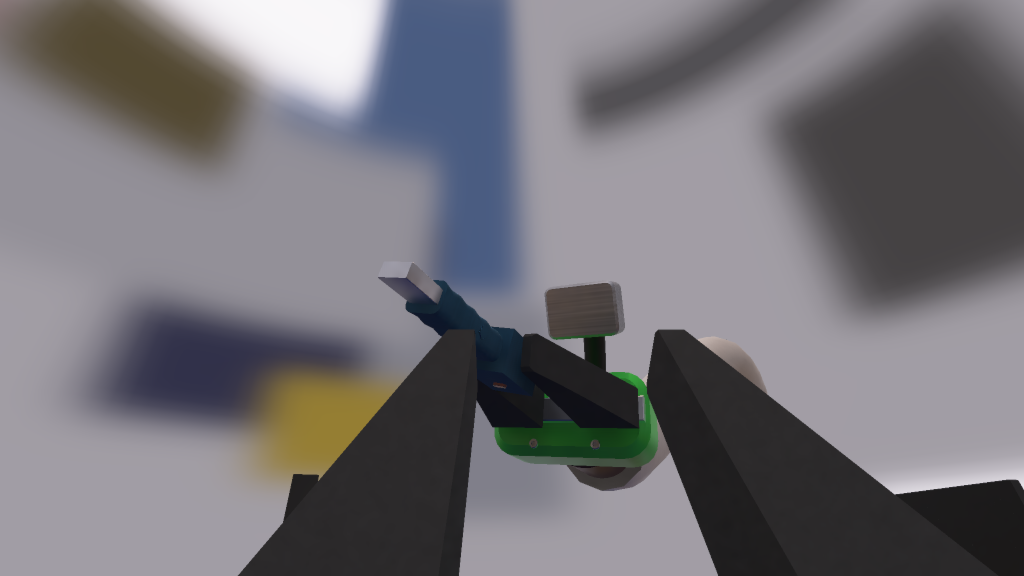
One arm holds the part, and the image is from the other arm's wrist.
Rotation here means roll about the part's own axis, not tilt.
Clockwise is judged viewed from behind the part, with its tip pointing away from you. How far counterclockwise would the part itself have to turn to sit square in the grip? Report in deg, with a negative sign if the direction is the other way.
-10
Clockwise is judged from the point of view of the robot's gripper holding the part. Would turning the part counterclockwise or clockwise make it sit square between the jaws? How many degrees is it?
Clockwise, 10°
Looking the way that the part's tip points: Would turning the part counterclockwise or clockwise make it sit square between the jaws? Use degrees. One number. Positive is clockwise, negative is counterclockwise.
10
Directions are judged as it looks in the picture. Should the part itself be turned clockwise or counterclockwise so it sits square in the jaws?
Counterclockwise
